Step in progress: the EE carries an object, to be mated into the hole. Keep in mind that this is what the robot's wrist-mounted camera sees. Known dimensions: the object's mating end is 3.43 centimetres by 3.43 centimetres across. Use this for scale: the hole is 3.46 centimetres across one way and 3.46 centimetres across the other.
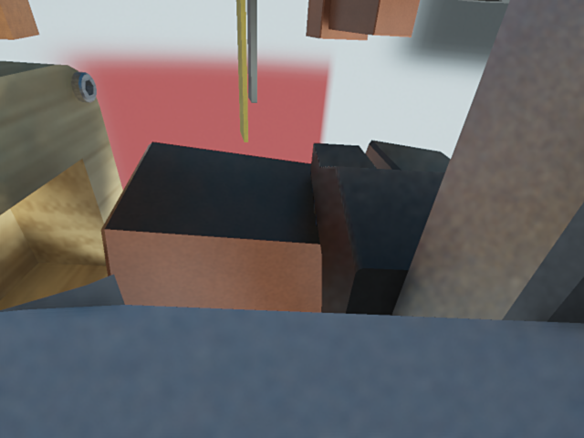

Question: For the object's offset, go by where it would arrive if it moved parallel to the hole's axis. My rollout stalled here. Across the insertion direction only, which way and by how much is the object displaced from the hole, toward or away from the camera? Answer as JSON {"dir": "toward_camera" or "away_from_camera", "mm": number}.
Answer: {"dir": "toward_camera", "mm": 2.0}
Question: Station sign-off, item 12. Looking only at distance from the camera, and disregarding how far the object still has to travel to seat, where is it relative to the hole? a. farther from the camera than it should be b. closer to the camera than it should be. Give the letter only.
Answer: b
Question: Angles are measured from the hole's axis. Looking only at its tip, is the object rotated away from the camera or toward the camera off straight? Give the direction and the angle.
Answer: Toward the camera, 13°
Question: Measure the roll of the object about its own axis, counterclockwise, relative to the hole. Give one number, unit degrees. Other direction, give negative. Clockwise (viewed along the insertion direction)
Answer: 1
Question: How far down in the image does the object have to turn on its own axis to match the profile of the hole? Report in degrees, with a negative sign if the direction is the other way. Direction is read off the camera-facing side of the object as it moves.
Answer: -1
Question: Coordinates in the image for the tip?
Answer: (134, 244)
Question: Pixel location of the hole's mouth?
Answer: (63, 261)
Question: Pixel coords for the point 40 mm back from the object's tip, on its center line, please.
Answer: (307, 254)
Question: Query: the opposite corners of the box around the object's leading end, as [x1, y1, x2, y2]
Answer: [100, 145, 152, 355]
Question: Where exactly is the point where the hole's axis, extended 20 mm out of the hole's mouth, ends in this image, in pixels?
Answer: (153, 265)
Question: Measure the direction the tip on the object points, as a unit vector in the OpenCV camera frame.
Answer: [-0.96, -0.09, -0.25]
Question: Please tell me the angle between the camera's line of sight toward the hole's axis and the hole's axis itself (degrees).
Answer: 56°
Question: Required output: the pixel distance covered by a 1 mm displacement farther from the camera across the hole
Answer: 3.1
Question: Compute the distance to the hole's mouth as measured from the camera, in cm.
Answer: 8.6 cm
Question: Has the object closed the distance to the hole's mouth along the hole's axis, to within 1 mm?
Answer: No
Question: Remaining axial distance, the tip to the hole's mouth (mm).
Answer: 16.2 mm
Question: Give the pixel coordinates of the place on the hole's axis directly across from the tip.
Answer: (136, 264)
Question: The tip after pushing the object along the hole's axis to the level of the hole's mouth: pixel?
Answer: (59, 240)
